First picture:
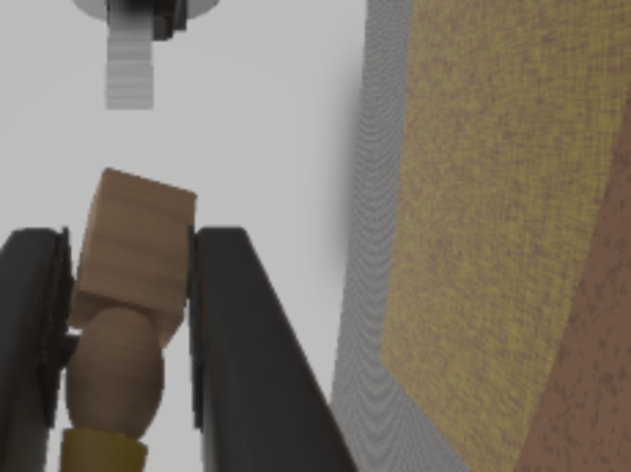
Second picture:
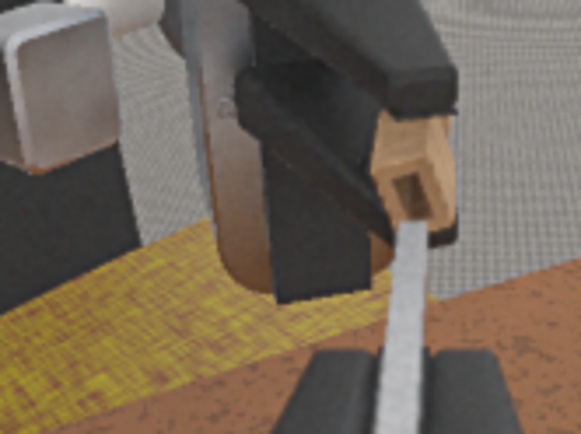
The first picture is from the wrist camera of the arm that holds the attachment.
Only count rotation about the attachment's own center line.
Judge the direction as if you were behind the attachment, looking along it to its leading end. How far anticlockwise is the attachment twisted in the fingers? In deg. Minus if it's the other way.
-18
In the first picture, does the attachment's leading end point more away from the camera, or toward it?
Away
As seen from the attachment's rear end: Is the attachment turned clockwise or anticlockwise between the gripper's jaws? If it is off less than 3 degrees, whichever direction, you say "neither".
Clockwise
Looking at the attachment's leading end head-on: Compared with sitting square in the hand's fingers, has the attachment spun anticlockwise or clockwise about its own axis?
Anticlockwise
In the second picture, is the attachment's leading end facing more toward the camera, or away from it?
Toward
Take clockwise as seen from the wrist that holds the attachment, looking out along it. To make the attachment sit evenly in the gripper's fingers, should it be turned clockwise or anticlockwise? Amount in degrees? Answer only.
18 degrees anticlockwise
